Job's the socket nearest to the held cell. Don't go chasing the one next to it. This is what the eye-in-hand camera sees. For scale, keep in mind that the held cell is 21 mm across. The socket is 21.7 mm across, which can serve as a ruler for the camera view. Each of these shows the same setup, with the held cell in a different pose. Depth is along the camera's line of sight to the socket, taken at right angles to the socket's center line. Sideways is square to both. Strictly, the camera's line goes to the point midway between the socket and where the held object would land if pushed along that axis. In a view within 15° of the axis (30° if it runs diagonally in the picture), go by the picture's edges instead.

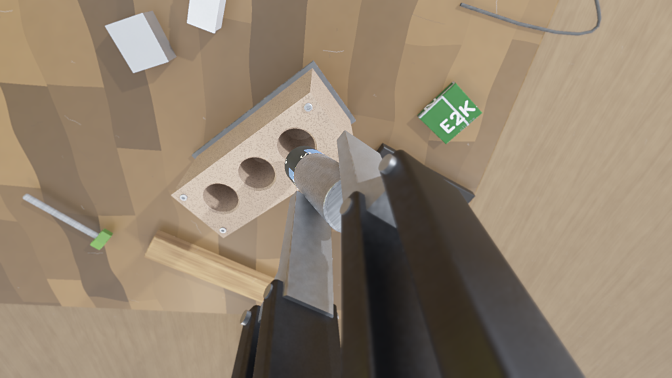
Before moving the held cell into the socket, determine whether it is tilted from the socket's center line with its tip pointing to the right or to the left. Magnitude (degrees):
left, 14°
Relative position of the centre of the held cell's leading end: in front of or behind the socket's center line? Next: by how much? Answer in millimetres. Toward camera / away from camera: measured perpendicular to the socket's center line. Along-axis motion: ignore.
behind, 2.8 mm
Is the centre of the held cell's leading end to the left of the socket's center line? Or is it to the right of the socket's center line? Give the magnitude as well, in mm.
right, 5.3 mm
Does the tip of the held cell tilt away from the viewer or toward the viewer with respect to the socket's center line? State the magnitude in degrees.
away, 20°
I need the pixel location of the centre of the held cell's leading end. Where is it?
(303, 165)
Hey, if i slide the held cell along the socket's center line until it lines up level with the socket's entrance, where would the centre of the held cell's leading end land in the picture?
(304, 152)
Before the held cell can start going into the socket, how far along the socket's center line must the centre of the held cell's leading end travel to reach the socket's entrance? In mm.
14.7 mm

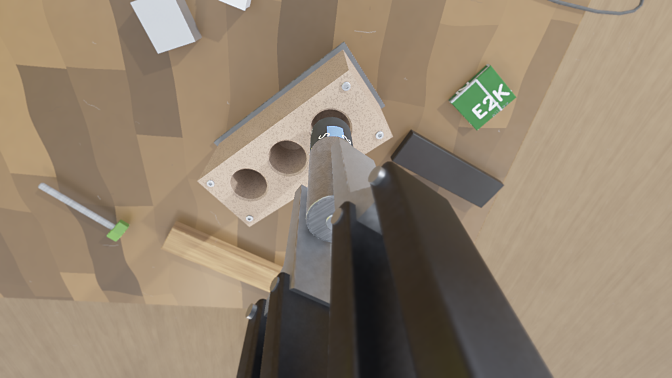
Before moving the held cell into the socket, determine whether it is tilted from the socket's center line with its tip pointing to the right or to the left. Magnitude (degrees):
0°
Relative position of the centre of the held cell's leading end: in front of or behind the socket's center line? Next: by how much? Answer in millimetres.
0.0 mm
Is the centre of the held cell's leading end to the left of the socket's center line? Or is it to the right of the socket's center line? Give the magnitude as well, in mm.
0.0 mm
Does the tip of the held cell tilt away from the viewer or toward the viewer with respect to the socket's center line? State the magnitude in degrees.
0°
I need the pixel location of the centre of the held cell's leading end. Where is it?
(330, 135)
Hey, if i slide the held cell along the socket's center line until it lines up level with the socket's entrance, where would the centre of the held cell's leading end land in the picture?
(330, 129)
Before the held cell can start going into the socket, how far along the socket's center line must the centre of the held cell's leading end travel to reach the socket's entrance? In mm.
8.5 mm

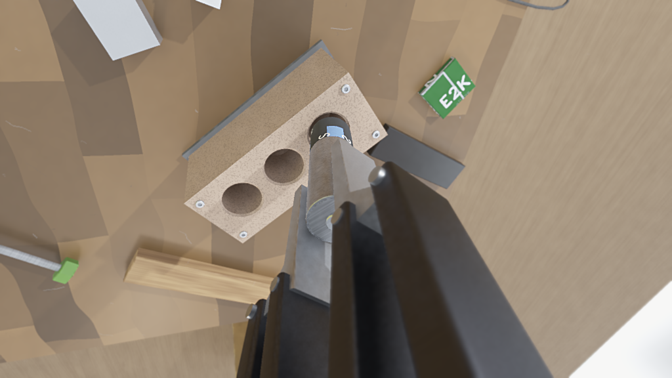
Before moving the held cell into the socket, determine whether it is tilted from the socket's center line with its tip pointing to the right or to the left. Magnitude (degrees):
right, 12°
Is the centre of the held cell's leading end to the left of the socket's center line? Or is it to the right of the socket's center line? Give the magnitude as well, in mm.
right, 0.1 mm
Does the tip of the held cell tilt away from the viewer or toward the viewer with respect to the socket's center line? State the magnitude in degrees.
away, 10°
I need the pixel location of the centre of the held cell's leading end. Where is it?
(330, 135)
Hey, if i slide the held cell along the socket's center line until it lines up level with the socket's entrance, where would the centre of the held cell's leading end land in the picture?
(329, 133)
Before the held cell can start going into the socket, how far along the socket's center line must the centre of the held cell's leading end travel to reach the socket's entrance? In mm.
3.3 mm

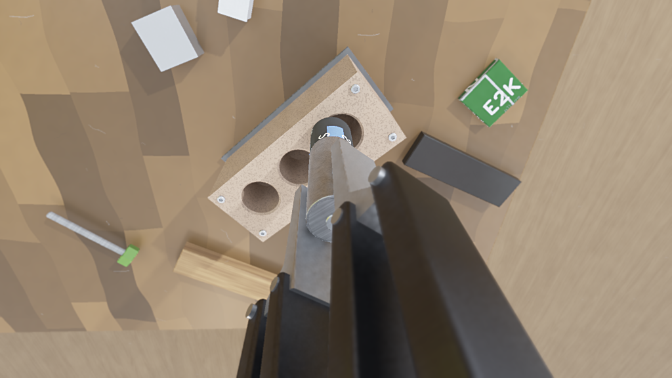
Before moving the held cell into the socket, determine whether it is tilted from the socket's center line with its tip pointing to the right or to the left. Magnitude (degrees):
right, 2°
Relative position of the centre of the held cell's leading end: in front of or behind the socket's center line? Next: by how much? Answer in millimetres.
in front, 0.9 mm
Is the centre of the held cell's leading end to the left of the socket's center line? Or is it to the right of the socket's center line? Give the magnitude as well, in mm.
left, 5.6 mm
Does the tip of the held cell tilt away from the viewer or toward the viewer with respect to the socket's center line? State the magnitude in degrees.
toward, 2°
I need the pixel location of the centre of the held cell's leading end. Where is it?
(330, 135)
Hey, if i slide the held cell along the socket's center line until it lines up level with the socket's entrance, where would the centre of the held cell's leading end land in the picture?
(330, 134)
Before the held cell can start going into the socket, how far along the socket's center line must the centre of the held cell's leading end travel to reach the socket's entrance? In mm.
1.4 mm

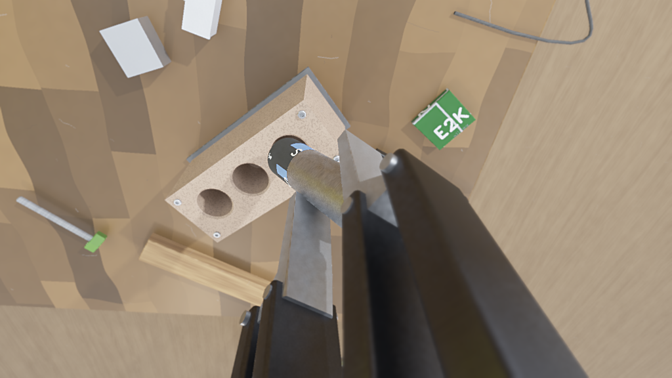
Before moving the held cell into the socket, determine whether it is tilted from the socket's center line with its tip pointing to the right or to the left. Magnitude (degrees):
left, 27°
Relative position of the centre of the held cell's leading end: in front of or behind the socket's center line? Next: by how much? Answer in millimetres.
in front, 5.8 mm
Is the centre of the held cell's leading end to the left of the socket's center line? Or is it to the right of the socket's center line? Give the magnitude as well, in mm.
left, 1.4 mm
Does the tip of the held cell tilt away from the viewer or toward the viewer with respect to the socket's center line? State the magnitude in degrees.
away, 16°
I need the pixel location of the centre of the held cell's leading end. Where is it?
(286, 157)
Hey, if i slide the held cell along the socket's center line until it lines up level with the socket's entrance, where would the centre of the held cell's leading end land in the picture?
(288, 143)
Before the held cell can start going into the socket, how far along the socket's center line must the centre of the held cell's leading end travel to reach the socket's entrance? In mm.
16.1 mm
